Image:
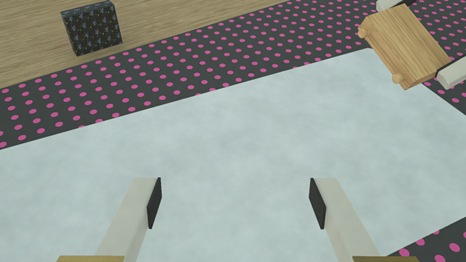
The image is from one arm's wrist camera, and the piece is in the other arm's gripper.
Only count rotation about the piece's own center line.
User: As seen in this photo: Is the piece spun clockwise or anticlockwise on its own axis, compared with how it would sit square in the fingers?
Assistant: Clockwise
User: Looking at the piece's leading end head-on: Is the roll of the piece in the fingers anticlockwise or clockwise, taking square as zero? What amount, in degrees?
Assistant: Clockwise, 7°
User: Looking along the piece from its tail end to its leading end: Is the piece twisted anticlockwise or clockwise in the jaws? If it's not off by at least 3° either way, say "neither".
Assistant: Anticlockwise
